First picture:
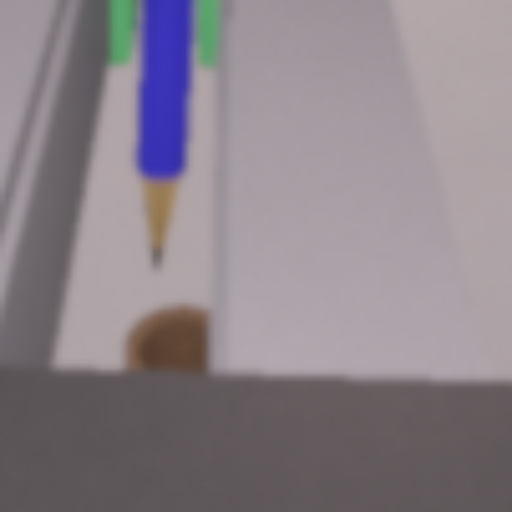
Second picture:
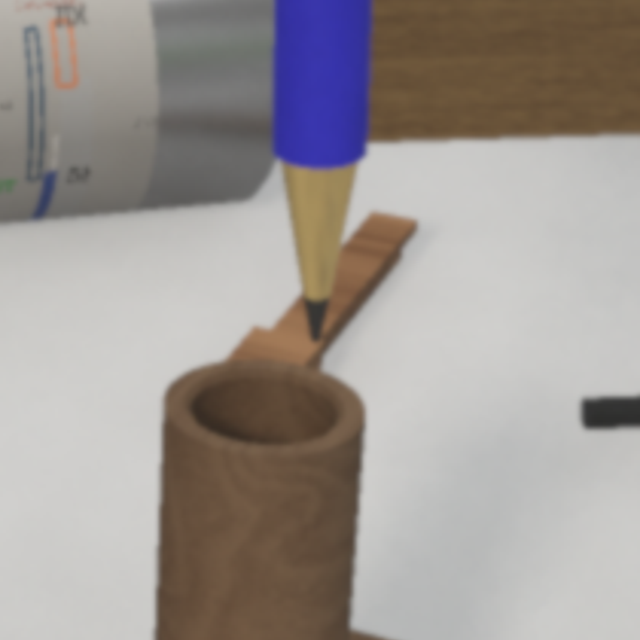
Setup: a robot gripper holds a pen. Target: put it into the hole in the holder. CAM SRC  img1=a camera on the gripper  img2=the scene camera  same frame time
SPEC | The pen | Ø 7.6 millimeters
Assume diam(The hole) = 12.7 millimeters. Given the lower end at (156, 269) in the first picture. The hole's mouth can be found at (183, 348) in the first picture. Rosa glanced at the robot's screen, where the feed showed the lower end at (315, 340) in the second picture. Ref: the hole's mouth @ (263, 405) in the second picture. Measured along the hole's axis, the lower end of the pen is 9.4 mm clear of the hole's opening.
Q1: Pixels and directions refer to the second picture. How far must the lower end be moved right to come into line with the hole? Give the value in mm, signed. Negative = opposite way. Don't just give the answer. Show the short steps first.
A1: Lower end at (315, 340), hole at (263, 405)
Gap along the axis ≈ 9.4 mm
Pushed straight in, it lands at (309, 437)
Its miss has a component of 47.3 px right
Scale that way ≈ 11.83 px/mm
Offset = 47.3 / 11.83 = 4.0 mm
=> -4.0

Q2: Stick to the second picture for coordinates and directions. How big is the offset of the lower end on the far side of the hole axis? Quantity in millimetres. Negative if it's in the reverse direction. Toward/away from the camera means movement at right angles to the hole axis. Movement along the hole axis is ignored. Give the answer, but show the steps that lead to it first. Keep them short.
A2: The second picture: lower end at (315, 340), hole at (263, 405)
The first picture: lower end at (156, 269), hole at (183, 348)
Let g be the gap along the axis, d the offset away from the second picture's camera, and s the offset to the right in the second picture
s ≈ 4.0 mm
In the second picture it looks 5.8 mm out along the axis: 0.88 g + 0.48 d = 5.8
In the first picture it looks 10.4 mm out along the axis: 0.74 g - 0.67 d - 0.01 s = 10.4
Solving: g = 9.4 mm, d = -5.2 mm
=> -5.2

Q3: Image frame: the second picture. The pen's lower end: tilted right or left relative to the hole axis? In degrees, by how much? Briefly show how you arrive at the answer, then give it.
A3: Lower end at (315, 340)
20 mm back along its center line: (320, 122)
If it were straight, that would be at (329, 121)
The difference has a component of 9.3 px left
At about 12.69 px/mm, that's 9.3 / 12.69 = 0.7 mm
Its back end leans asin(0.7 / 20) = 2° that way, so its lower end points right
=> Right, 2°
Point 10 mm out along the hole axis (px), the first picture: (184, 290)
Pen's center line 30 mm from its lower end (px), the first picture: (164, 87)
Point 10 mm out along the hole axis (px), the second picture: (269, 304)
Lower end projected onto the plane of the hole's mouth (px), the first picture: (156, 322)

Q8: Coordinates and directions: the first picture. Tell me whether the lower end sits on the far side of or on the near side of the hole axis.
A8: Far side

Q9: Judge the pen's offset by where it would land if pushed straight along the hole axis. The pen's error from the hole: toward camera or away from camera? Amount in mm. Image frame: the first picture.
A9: Away from camera, 5.1 mm.
